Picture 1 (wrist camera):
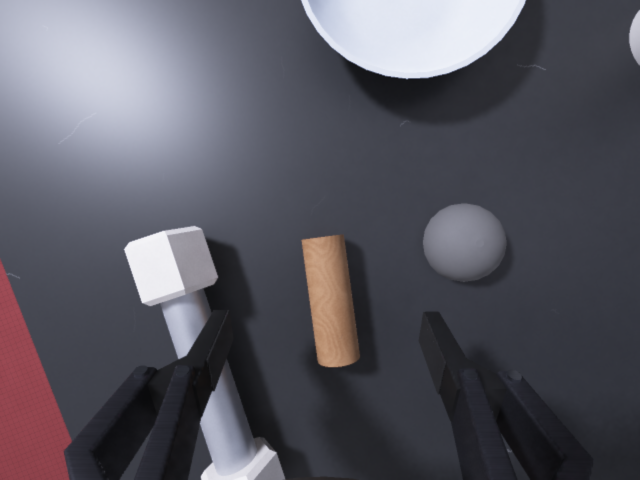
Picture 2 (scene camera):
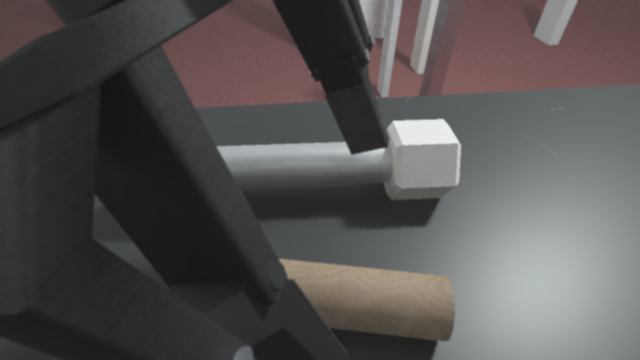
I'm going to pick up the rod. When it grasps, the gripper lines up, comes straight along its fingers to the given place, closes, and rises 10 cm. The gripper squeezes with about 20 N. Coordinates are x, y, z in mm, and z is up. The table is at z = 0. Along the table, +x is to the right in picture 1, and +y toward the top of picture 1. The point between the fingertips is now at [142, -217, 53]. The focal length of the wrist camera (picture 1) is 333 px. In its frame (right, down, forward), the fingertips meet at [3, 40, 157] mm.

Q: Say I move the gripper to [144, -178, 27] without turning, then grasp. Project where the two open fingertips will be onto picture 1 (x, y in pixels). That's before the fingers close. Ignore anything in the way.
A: [249, 241] and [411, 242]

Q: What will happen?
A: It slips out as the fingers close.
